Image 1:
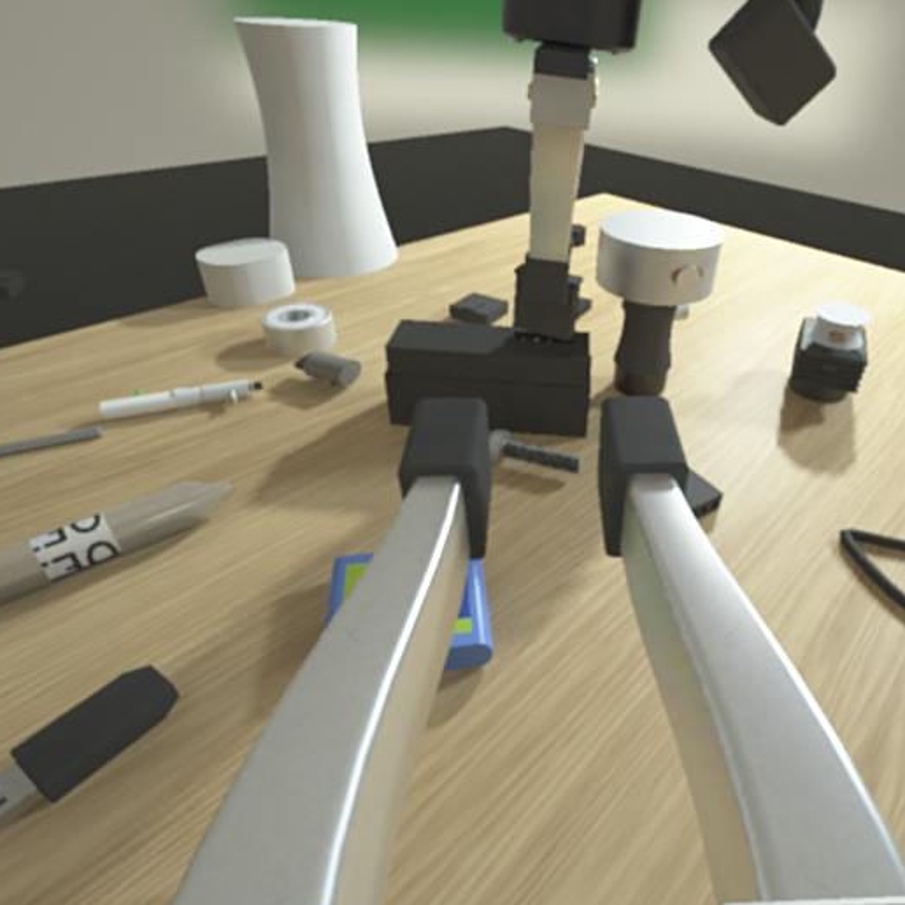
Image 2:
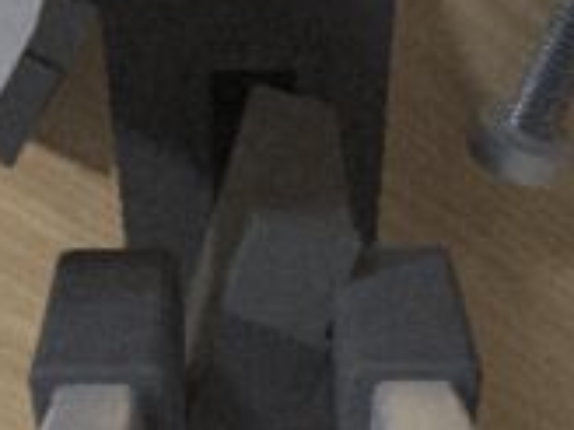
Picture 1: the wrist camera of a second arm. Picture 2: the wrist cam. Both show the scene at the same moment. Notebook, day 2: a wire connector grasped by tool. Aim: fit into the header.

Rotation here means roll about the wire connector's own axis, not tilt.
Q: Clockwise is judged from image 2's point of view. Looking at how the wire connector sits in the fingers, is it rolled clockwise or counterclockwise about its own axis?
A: clockwise
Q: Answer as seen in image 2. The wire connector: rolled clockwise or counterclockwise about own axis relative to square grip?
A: clockwise
